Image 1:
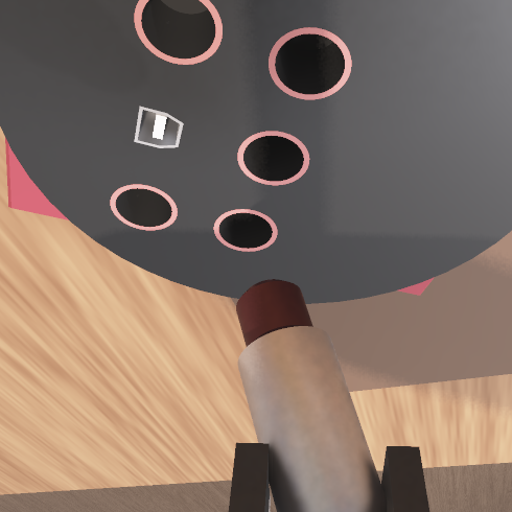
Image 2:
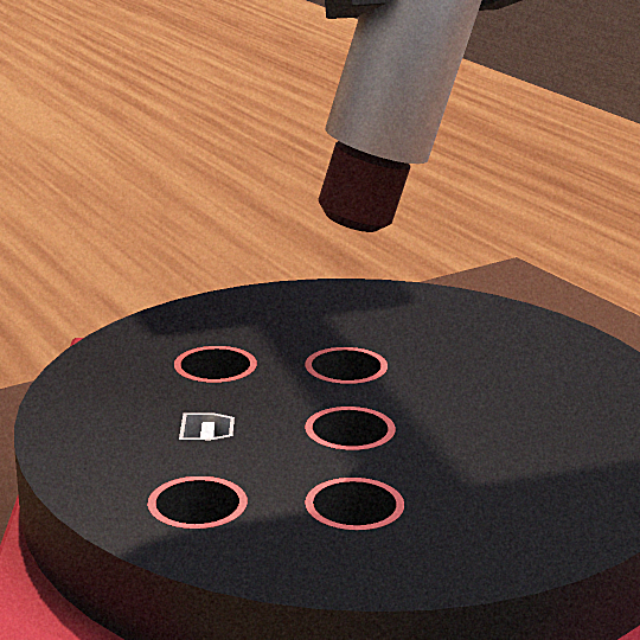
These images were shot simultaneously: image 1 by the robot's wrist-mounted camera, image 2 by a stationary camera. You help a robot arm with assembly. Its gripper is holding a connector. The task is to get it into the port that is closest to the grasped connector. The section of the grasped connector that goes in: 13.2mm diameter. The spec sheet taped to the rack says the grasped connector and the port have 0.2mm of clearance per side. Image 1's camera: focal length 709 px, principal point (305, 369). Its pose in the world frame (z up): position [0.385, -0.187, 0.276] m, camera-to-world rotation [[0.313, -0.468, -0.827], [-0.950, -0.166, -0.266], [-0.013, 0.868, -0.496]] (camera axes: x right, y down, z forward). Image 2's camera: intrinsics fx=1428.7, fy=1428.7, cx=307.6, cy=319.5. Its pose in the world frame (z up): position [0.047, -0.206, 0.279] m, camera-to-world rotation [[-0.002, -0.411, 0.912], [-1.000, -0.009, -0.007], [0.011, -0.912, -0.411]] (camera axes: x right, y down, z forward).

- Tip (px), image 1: (266, 293)
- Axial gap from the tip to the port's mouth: 38.6 mm
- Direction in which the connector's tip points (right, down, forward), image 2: [-0.28, 0.90, 0.33]
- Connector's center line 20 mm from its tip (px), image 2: (387, 109)
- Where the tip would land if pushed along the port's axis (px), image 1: (273, 152)

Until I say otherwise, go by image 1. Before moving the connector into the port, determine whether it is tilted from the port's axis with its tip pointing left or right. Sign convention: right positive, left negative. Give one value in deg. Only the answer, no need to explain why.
-16

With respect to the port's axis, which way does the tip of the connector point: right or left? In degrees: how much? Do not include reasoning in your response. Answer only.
16 degrees left
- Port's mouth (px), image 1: (273, 159)
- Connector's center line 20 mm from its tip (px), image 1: (293, 381)
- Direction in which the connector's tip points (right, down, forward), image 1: [-0.27, -0.85, 0.46]

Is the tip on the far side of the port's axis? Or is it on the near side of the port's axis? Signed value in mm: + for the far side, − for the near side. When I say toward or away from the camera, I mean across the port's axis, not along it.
-2.1

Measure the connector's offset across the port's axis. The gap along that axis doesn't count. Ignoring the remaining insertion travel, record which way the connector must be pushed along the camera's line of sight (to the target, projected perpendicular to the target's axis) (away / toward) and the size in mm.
Away, 2.1 mm
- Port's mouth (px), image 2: (350, 427)
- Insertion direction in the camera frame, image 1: [0.01, -0.87, 0.50]
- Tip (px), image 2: (351, 221)
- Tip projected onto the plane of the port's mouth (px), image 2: (346, 422)

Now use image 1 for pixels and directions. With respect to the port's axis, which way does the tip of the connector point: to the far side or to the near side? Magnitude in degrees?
0 degrees
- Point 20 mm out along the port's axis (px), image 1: (270, 227)

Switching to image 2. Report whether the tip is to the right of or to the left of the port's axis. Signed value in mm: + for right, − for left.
-0.6
